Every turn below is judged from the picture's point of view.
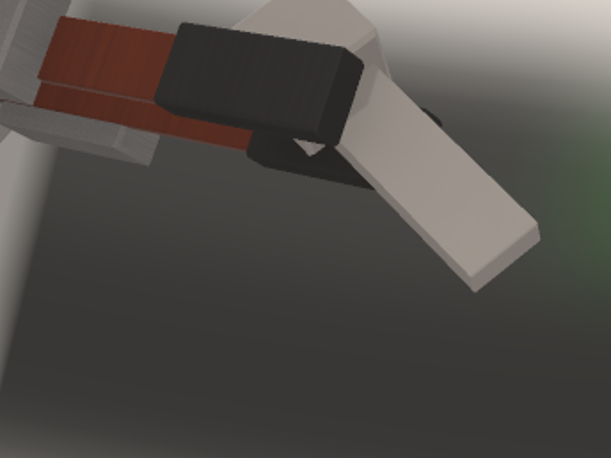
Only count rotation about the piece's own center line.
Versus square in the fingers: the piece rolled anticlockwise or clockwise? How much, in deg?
Clockwise, 20 degrees
